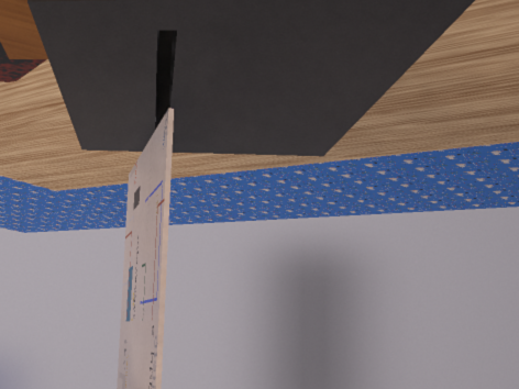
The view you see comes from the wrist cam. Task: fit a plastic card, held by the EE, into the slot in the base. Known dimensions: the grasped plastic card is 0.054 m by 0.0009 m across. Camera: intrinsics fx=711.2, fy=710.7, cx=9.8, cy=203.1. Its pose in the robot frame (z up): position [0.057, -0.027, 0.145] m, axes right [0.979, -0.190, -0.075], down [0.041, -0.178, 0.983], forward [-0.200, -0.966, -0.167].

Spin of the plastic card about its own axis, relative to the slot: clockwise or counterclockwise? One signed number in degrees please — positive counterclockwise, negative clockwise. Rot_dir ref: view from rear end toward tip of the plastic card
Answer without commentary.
-9
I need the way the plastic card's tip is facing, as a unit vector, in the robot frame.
[0.01, 0.00, -1.00]
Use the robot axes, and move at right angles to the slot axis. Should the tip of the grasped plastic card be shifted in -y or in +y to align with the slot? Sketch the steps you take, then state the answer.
Move right ≈ 2.8 mm, along [1.00, 0.00, 0.00]
Move away from the camera ≈ -9.7 mm, along [0.00, -1.00, 0.00]
y: 2.8 × 0.0 + -9.7 × -1.0 = 9.7 mm
Answer: +y
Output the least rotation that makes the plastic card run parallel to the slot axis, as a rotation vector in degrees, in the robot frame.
[0, 0, 0]
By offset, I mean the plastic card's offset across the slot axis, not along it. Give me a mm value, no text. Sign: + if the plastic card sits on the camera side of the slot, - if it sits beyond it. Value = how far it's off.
-9.7
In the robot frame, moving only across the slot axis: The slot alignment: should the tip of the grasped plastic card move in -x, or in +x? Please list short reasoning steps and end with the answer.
Move right ≈ 2.8 mm, along [1.00, 0.00, 0.00]
Move away from the camera ≈ -9.7 mm, along [0.00, -1.00, 0.00]
x: 2.8 × 1.0 + -9.7 × 0.0 = 2.8 mm
Answer: +x
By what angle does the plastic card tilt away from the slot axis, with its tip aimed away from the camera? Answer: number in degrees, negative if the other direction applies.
0
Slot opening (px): [163, 89]
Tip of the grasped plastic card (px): [147, 146]
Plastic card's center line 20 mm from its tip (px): [142, 241]
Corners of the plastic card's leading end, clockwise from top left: [167, 109], [172, 109], [133, 172], [129, 172]
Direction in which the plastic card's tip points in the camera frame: [0.08, -0.98, 0.16]
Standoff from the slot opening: 9.1 mm
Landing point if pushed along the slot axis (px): [149, 104]
